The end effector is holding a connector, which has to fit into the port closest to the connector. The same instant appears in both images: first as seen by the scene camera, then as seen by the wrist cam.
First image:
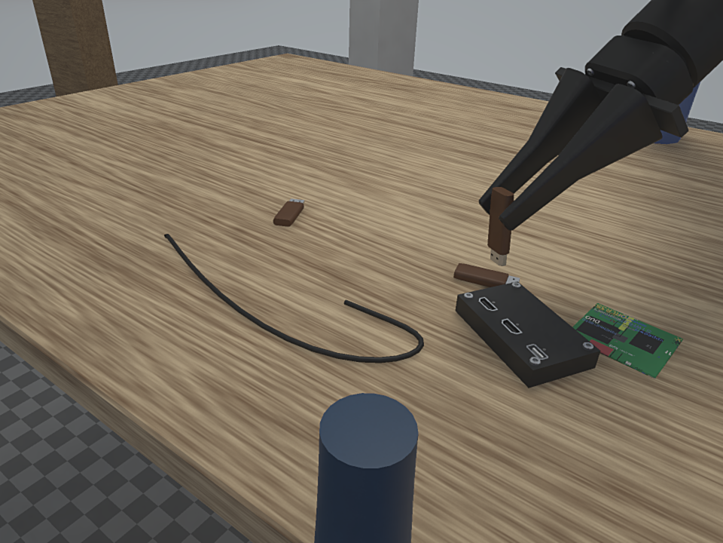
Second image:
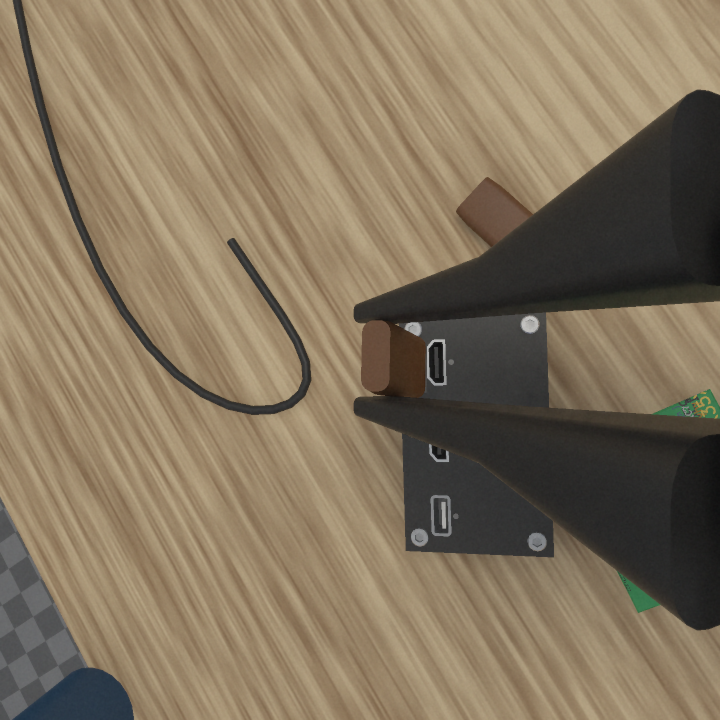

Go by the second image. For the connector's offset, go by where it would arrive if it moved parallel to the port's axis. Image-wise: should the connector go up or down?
Up
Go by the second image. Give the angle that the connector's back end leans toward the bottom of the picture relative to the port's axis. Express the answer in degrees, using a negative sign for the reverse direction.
-4
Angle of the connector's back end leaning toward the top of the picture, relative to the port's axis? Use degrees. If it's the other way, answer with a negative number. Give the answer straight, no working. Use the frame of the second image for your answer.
4
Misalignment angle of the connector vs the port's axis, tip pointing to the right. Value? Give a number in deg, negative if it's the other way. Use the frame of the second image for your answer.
3
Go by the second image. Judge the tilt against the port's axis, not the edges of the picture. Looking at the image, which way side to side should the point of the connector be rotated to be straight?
Left
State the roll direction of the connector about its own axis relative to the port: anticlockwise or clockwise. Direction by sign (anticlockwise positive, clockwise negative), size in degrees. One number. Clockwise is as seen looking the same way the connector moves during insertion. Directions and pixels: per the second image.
-2
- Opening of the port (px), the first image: (487, 304)
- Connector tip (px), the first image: (497, 261)
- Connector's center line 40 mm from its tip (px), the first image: (502, 204)
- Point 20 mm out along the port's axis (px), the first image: (491, 279)
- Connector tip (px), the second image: (419, 369)
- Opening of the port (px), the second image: (436, 362)
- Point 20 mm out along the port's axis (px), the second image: (427, 362)
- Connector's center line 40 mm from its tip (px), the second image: (385, 358)
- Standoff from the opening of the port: 35 mm
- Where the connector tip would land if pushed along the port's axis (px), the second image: (436, 368)
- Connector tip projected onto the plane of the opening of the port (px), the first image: (489, 305)
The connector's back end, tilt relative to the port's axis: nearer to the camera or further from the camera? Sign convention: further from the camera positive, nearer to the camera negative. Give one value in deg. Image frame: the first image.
2
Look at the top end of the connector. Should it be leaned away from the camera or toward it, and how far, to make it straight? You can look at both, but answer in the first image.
Toward the camera, 2 degrees
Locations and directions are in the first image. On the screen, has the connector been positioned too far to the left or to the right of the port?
It has been positioned too far to the right.
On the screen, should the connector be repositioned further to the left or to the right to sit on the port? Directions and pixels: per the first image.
It should be repositioned further to the left.
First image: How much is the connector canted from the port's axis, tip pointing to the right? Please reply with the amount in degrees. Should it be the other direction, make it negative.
5
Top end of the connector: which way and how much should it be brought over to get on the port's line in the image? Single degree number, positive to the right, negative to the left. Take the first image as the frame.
5°
